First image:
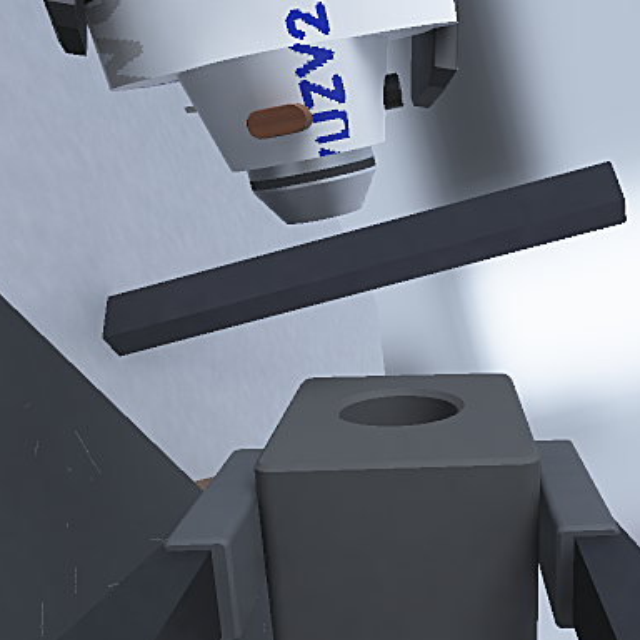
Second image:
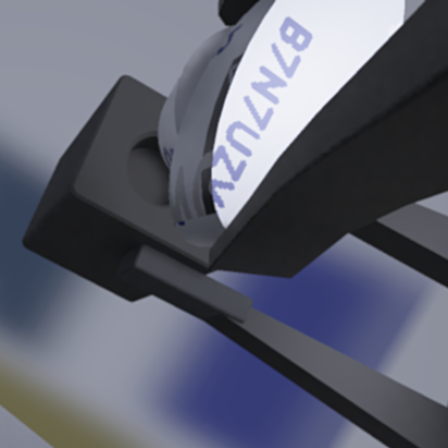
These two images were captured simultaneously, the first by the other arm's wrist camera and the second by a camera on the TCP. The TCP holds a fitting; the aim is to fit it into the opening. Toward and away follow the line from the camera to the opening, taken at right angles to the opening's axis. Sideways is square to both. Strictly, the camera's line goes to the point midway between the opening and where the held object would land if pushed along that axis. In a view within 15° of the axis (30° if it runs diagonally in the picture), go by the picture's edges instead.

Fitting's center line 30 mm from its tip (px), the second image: x=289, y=97
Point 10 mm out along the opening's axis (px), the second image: x=181, y=153
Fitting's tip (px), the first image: x=324, y=215
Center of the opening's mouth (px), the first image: x=398, y=405
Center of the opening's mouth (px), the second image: x=161, y=169
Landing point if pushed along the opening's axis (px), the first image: x=337, y=399
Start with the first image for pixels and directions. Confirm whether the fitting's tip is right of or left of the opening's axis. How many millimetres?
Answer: Left, 9.4 mm
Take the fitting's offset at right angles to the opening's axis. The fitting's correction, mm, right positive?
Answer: 9.4 mm
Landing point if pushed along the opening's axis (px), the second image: x=132, y=193
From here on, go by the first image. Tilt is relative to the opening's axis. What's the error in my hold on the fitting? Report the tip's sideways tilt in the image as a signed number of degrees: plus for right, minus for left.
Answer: 10°
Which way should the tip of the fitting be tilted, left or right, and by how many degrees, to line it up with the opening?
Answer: Left, 10 degrees
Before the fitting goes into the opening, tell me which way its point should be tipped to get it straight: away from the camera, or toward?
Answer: Toward
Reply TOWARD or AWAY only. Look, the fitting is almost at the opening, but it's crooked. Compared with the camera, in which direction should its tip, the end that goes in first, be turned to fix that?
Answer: TOWARD
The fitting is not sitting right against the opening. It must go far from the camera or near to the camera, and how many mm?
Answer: Near to the camera, by 5.6 mm.
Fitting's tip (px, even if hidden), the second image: x=190, y=145
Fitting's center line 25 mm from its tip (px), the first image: x=276, y=29
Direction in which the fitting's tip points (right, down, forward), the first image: [0.18, 0.90, 0.40]
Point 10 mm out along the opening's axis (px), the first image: x=395, y=342
